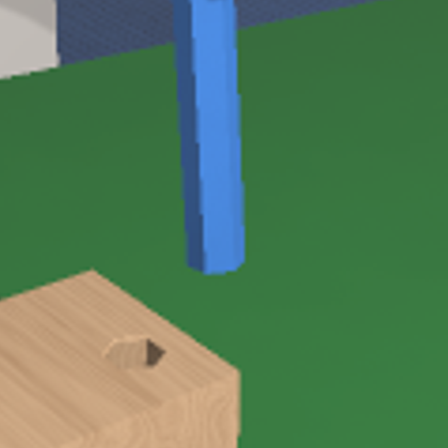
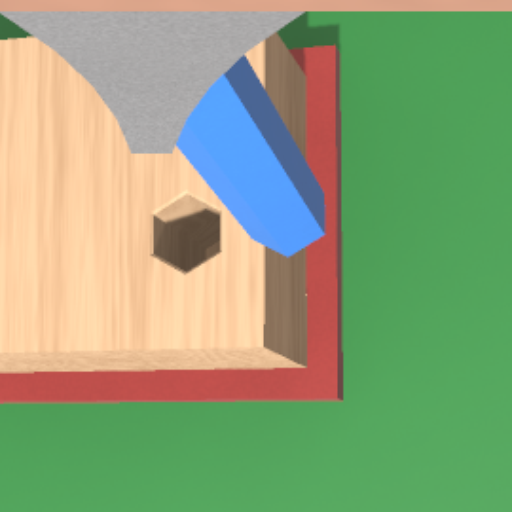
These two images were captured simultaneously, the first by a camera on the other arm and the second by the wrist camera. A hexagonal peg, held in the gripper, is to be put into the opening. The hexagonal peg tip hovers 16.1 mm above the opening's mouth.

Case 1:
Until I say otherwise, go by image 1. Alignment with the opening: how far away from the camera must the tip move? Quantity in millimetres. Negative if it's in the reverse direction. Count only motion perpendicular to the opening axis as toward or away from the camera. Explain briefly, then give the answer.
Image 1: tip at [216, 262], opening at [134, 352]
Image 2: tip at [288, 216], opening at [185, 232]
Let g be the gap along the axis, d the offset away from image 1's camera, and s the offset to the right in image 1
s ≈ 17.8 mm
In image 1 it looks 19.2 mm out along the axis: 0.85 g + 0.52 d - 0.02 s = 19.2
In image 2 it looks -10.6 mm across the axis (down is positive): -1.0 d + 0.03 s = -10.6
Solving: g = 16.2 mm, d = 11.1 mm
Final answer: -11.1

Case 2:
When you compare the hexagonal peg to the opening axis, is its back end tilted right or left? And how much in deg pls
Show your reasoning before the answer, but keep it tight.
Tip at [216, 262]
50 mm back along its center line: [205, 41]
If it were straight, that would be at [219, 47]
The difference has a component of 13.6 px left
At about 4.84 px/mm, that's 13.6 / 4.84 = 2.8 mm
Its back end leans asin(2.8 / 50) = 3° that way, so its tip points right
Final answer: 3° left

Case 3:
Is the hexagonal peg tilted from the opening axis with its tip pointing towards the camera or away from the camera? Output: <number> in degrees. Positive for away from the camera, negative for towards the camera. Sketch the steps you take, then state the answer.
If it were straight, the hexagonal peg would be seen about 62° from end-on
It's seen about 67° from end-on
Its back end leans 67 - 62 = 5° away from the camera, so its tip points towards the camera
Final answer: -5

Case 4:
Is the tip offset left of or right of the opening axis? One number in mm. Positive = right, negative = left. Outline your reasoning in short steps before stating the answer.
Tip at [216, 262], opening at [134, 352]
Gap along the axis ≈ 16.1 mm
Pushed straight in, it lands at [215, 325]
Its miss has a component of 80.7 px right
Scale that way ≈ 4.53 px/mm
Offset = 80.7 / 4.53 = 17.8 mm
Final answer: 17.8
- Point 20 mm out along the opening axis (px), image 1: [133, 271]
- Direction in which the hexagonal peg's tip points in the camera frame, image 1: [0.05, 0.94, 0.35]
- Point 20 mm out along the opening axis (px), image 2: [149, 207]
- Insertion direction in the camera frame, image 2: [0.31, 0.15, 0.94]
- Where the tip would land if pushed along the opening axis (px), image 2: [309, 236]

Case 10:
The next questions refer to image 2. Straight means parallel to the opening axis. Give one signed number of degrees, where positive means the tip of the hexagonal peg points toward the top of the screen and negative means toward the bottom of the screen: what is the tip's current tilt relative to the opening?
-6

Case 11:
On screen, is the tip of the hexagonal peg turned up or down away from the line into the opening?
down
